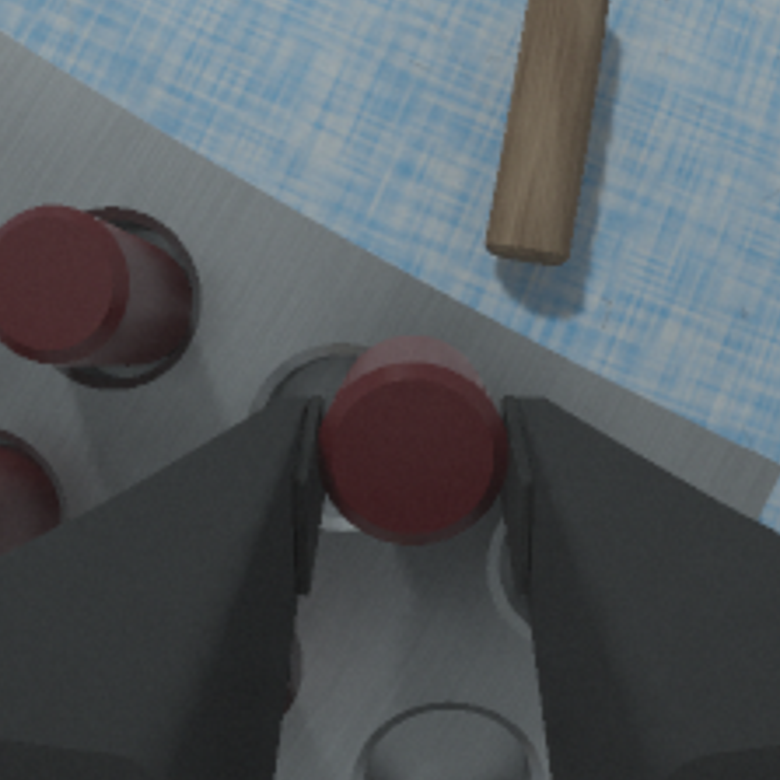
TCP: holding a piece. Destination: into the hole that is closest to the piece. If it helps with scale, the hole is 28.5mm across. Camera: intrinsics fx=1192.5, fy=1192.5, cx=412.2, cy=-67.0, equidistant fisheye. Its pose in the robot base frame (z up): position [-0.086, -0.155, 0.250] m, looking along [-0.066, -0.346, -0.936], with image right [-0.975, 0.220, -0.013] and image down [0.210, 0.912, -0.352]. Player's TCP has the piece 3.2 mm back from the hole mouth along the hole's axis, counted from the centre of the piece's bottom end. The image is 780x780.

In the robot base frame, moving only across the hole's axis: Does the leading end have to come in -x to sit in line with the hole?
no

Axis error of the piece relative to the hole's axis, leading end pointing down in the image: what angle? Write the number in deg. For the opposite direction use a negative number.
-5

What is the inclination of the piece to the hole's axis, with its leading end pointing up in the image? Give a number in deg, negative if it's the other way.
5

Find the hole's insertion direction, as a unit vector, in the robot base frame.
[0.00, 0.00, -1.00]

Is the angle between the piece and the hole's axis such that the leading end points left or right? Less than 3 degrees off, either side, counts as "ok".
ok

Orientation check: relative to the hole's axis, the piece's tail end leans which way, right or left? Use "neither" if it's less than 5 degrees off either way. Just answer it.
neither

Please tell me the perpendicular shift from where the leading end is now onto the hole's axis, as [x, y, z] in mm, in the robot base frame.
[12.9, 3.1, 0.0]

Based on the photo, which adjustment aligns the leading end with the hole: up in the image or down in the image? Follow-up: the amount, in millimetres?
down, 5.9 mm

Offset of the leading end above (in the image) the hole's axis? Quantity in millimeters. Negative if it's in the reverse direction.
5.9
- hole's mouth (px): [341, 437]
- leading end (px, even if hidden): [412, 404]
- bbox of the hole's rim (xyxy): [258, 355, 426, 518]
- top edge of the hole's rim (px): [342, 354]
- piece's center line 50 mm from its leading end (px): [412, 454]
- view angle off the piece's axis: 7 degrees
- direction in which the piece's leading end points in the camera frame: [0.00, 0.26, 0.96]
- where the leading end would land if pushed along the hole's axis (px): [412, 403]
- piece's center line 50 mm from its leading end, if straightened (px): [407, 418]
